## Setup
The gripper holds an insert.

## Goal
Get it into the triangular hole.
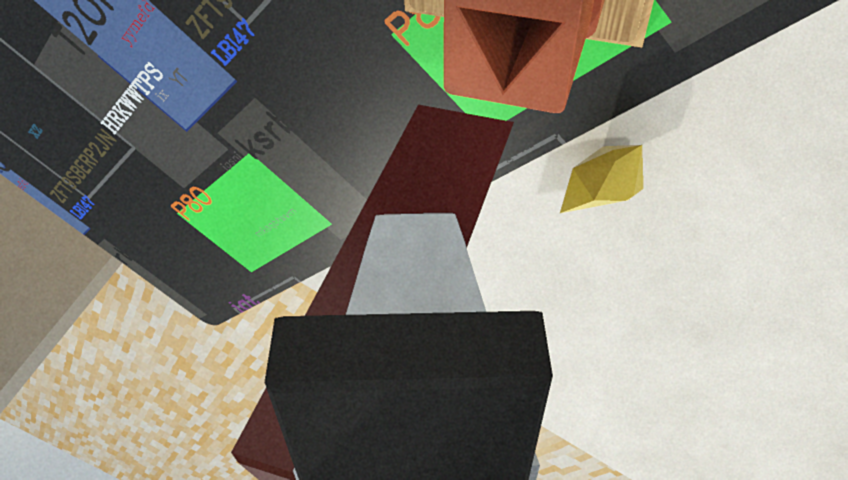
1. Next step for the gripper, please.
It's lined up and straight, so push it straight in.
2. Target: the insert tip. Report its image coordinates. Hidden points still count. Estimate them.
[465, 133]
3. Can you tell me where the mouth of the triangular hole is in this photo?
[507, 43]
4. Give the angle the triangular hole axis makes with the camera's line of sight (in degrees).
33 deg
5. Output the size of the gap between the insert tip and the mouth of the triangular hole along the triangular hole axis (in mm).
33.8 mm
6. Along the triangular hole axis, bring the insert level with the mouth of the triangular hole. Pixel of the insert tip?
[505, 42]
